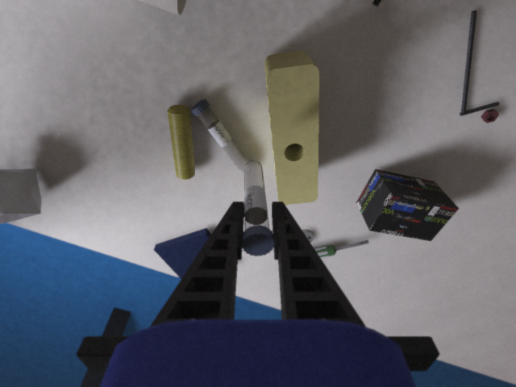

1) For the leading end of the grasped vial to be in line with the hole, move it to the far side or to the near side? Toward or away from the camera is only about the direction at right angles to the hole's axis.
Far side
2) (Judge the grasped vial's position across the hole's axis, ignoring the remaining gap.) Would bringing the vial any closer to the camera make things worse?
Yes
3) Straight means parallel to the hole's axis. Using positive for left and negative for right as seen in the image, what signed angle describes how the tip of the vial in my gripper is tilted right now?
2°
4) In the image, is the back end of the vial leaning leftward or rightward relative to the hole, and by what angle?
Rightward, 2°
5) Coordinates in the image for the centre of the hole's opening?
(294, 152)
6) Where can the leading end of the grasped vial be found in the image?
(252, 160)
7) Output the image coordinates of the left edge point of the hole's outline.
(284, 153)
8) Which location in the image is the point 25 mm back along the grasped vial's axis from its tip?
(254, 181)
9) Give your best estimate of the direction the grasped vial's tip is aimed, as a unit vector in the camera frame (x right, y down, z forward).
[-0.05, -0.59, 0.80]
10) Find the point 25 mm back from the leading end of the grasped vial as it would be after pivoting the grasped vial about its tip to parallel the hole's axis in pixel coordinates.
(252, 182)
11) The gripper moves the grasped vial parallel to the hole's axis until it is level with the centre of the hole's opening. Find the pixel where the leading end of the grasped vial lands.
(252, 145)
